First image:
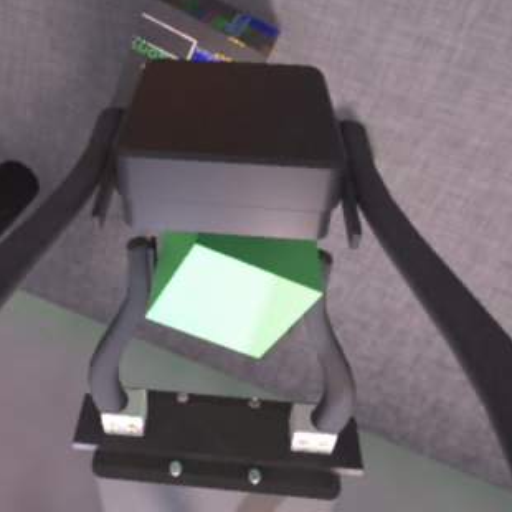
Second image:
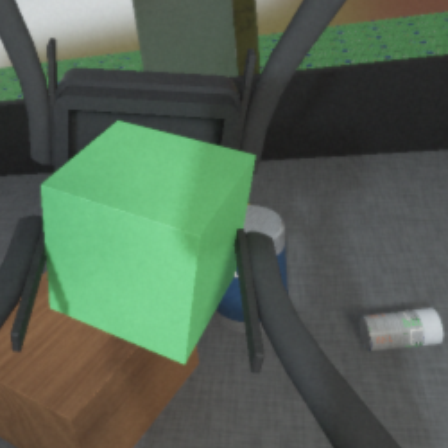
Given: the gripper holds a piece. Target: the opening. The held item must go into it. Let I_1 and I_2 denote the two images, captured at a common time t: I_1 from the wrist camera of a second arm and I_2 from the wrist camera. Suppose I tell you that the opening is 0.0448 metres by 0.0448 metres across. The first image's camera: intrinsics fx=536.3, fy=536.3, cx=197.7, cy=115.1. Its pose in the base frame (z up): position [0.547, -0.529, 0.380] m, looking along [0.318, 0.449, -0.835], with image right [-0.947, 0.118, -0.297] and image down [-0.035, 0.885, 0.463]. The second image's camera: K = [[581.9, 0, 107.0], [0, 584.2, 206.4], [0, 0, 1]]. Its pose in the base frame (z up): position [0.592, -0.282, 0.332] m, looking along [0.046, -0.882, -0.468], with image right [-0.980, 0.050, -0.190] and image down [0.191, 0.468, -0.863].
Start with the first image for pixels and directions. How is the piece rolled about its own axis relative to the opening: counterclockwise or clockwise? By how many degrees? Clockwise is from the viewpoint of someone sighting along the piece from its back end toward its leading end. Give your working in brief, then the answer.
Across its leading end, its midline runs from [202, 194] to [316, 240]
Matched to the opening, that would run from [202, 194] to [316, 240]
So it's rolled about 0°
So: 0 degrees
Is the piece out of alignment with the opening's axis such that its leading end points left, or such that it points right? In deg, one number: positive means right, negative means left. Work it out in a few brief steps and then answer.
Leading end at [260, 217]
30 mm back along its center line: [217, 274]
If it were straight, that would be at [253, 288]
The difference has a component of 37.0 px left
At about 3.04 px/mm, that's 37.0 / 3.04 = 12.2 mm
Its back end leans asin(12.2 / 30) = 24° that way, so its leading end points right
So: 24
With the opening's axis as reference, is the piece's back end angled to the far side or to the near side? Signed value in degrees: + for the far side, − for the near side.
4
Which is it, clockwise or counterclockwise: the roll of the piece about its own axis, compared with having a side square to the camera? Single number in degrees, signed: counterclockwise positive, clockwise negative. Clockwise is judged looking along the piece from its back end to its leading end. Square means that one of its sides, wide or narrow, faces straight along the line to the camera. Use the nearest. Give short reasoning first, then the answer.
Across its leading end, its midline runs from [202, 194] to [316, 240]
Square to the camera, that would run from [210, 178] to [313, 259]
So it's rolled about 25° clockwise
So: -25
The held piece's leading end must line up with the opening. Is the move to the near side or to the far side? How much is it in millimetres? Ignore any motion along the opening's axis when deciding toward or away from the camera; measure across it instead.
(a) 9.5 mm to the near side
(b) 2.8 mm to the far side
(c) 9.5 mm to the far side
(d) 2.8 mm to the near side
b
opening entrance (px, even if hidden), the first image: [227, 172]
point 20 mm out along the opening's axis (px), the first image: [224, 224]
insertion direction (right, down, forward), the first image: [0.02, -0.87, -0.49]
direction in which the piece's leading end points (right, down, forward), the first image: [0.41, -0.73, -0.55]
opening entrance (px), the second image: [141, 183]
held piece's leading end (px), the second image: [178, 198]
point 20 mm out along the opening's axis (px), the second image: [138, 217]
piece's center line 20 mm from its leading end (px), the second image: [147, 236]
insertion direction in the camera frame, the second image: [0.09, -0.49, 0.86]
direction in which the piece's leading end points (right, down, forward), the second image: [0.49, -0.50, 0.72]
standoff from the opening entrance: 13.6 mm
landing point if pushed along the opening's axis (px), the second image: [177, 176]
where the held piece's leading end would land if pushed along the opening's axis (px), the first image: [264, 181]
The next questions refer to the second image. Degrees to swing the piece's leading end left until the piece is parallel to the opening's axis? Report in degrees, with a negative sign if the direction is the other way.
24
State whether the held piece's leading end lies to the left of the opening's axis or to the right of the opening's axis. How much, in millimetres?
10.9 mm right
